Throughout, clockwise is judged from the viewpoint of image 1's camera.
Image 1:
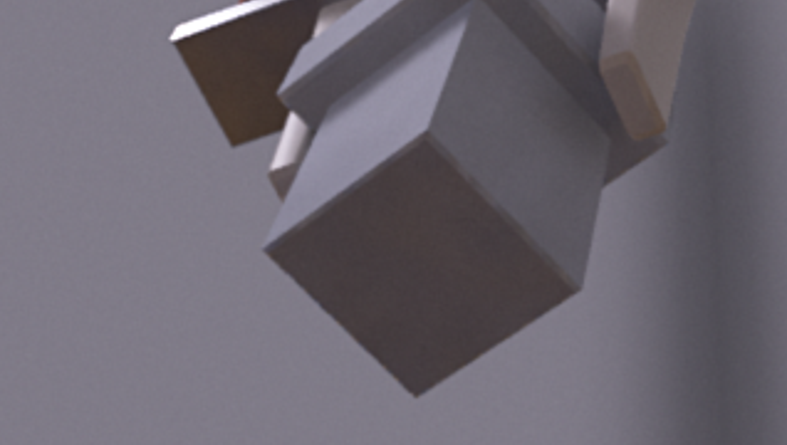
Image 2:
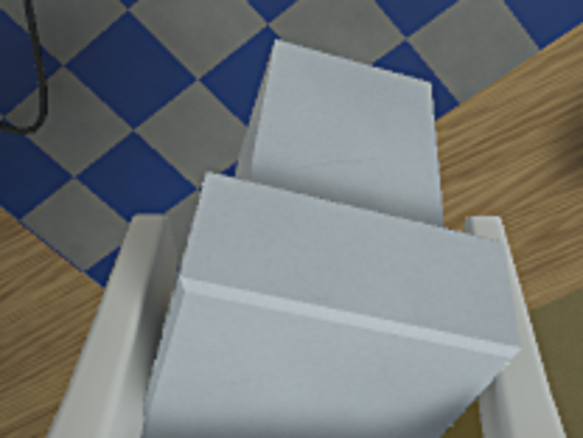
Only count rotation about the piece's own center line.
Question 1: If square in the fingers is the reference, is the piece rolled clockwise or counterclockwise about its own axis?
Counterclockwise
